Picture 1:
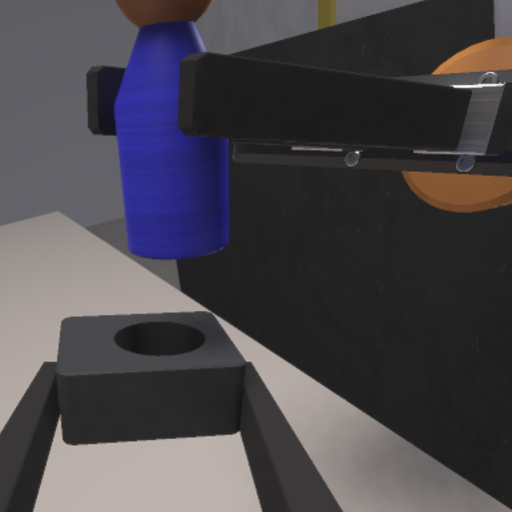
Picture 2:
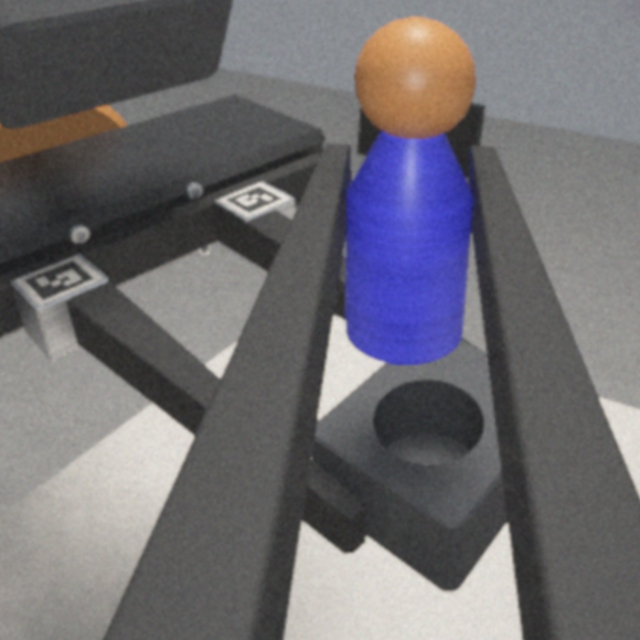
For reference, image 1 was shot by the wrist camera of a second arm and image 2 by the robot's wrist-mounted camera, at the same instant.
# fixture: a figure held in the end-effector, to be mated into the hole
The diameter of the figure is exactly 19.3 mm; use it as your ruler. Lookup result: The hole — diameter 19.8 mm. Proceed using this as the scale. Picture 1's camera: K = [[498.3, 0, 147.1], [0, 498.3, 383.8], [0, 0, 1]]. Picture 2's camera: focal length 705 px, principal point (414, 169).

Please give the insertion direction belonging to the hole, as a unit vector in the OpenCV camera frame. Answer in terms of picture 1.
[0.00, 0.89, 0.46]
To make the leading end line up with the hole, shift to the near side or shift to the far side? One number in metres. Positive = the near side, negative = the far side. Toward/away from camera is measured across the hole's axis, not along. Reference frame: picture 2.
-0.0004
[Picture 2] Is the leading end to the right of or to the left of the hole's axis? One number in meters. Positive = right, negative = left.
-0.0045
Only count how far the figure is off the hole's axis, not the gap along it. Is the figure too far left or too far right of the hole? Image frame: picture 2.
left
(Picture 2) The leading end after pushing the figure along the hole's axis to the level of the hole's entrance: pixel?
(403, 420)
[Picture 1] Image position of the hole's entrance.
(159, 337)
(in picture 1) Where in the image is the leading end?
(177, 246)
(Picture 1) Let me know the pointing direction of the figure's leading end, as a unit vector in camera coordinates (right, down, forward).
[0.08, 0.87, 0.49]
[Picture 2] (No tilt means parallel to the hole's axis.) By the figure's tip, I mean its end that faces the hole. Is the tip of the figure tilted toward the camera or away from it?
toward
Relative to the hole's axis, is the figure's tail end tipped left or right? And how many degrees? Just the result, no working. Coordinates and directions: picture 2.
right, 1.4 degrees
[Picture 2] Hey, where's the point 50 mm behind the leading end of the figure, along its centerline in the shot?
(417, 25)
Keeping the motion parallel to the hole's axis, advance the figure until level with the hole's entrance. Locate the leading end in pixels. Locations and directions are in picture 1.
(175, 342)
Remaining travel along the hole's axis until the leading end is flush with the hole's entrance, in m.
0.0201 m
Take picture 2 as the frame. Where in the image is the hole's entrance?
(428, 419)
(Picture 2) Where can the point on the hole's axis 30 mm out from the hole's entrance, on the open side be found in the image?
(433, 280)
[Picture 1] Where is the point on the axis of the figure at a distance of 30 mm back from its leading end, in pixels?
(168, 62)
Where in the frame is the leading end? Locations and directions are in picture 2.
(404, 330)
